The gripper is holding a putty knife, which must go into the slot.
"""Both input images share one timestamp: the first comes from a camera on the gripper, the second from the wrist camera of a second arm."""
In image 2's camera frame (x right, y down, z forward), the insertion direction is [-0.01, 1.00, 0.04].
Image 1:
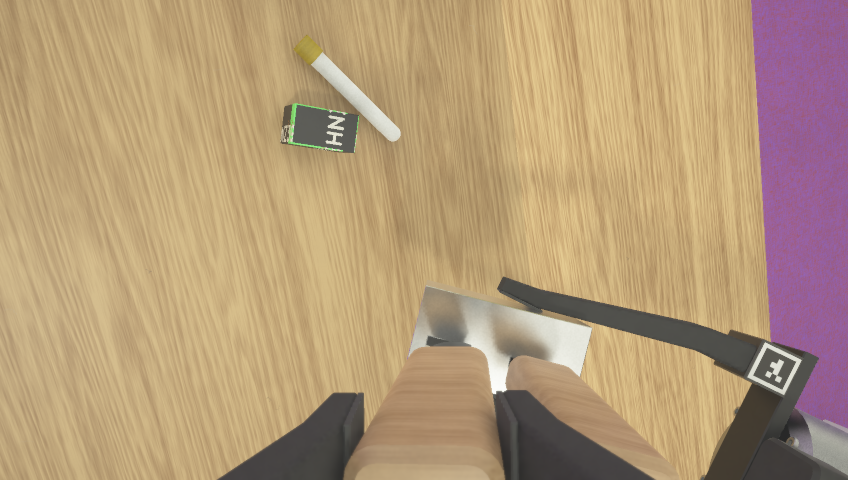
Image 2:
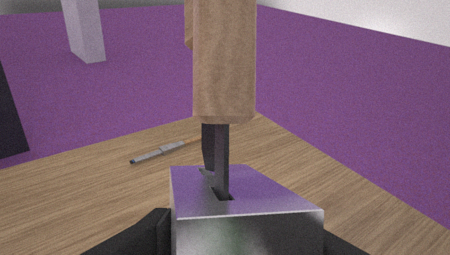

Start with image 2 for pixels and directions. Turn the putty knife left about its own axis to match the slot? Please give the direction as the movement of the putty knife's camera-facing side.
Yes
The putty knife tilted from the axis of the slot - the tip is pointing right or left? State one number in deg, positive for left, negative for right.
-1
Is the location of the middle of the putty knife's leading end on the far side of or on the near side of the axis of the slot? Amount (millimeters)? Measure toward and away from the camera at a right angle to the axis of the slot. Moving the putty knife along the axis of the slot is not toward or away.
Near side, 2 mm
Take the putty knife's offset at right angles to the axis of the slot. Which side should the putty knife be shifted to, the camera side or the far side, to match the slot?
The far side, 2 mm.
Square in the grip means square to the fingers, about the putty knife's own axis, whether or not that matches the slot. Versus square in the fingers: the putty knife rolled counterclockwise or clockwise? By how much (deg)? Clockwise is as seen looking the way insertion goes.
0 degrees
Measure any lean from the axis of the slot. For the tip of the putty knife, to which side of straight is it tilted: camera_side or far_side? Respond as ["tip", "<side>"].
["tip", "camera_side"]
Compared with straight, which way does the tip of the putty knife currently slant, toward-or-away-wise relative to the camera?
Toward the camera
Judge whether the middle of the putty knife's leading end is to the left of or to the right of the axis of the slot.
Right
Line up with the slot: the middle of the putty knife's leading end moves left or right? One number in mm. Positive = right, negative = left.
-2
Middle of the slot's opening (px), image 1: [447, 346]
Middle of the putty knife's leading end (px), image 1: [453, 343]
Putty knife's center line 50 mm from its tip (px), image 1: [447, 371]
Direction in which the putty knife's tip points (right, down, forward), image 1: [0.08, 0.02, 1.00]
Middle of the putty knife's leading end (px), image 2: [210, 170]
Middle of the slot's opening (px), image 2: [204, 170]
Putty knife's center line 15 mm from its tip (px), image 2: [209, 131]
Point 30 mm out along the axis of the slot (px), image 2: [205, 93]
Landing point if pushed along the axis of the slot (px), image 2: [210, 171]
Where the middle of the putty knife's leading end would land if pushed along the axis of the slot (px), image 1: [453, 342]
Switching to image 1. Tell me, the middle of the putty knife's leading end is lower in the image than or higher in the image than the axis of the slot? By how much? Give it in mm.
Higher, 1 mm
